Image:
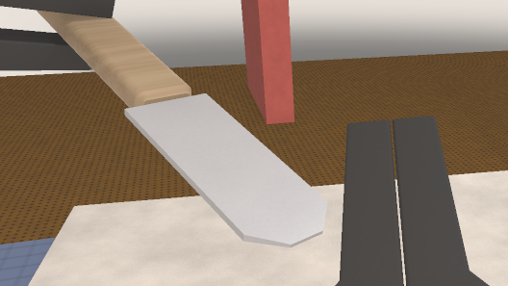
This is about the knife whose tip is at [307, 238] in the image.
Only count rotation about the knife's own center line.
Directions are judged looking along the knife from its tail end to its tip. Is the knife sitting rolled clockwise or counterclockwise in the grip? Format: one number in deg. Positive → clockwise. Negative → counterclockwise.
+12
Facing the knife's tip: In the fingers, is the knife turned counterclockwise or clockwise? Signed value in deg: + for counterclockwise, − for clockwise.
+12
